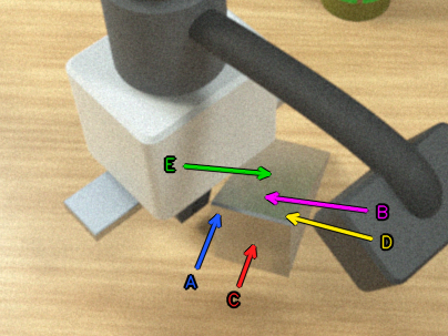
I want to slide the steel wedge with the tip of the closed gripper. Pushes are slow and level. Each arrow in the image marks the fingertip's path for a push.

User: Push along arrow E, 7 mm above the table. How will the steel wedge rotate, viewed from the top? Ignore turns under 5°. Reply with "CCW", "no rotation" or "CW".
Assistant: CW
